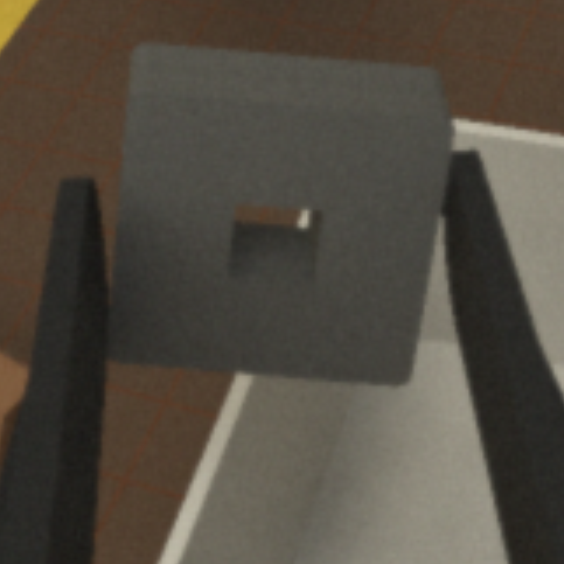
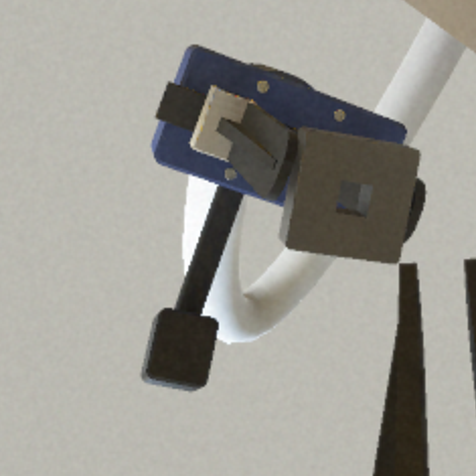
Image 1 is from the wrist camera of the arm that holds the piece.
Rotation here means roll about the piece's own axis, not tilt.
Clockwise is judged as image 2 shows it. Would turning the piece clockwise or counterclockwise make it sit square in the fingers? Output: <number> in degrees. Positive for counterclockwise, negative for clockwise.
-10
